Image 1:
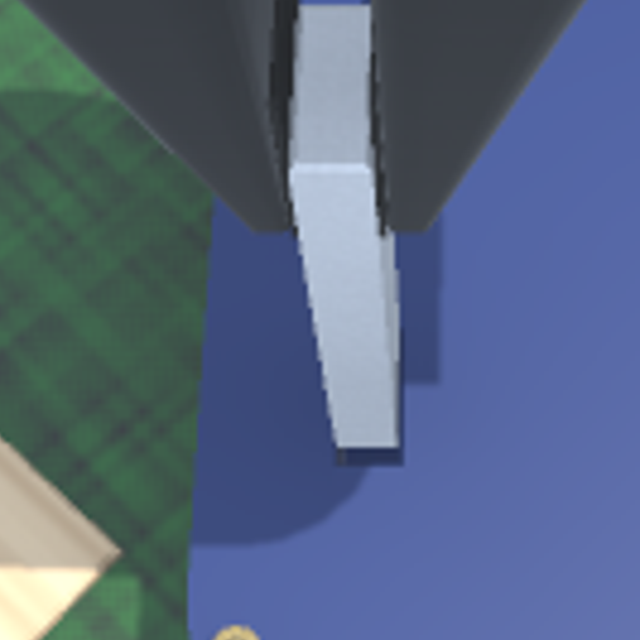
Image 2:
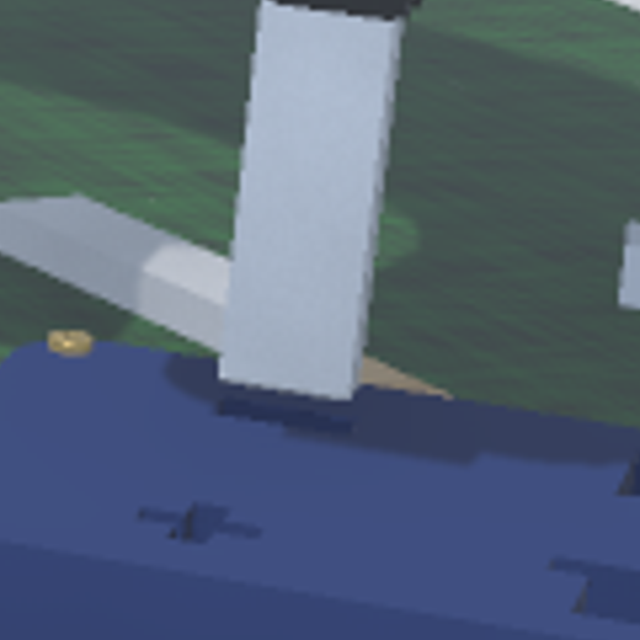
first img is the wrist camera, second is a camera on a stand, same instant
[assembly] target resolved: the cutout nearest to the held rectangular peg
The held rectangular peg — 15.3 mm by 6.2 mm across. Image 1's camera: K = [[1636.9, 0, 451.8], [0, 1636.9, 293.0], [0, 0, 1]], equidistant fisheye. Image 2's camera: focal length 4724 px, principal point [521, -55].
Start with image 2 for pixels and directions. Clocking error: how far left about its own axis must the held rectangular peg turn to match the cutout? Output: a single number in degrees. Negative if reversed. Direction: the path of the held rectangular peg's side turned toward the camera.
0.0

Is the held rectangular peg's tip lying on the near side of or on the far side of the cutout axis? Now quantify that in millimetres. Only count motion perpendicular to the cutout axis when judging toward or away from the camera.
0 mm

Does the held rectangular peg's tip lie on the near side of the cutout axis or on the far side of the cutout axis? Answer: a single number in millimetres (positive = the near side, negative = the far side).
0
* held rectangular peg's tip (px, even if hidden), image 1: [368, 381]
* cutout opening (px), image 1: [370, 395]
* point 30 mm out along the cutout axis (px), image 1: [355, 266]
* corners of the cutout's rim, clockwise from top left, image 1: [340, 328], [402, 328], [400, 464], [336, 464]
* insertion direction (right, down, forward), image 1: [0.00, 0.45, 0.90]
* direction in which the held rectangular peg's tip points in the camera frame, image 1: [0.00, 0.45, 0.90]
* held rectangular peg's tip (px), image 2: [288, 385]
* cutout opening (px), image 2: [284, 416]
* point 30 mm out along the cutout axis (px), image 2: [314, 162]
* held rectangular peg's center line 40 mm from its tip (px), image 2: [328, 44]
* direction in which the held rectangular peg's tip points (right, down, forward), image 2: [-0.12, 0.98, 0.18]
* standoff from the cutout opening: 4 mm
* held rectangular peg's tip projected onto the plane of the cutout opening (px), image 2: [284, 416]
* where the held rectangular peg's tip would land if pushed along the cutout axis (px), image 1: [370, 395]
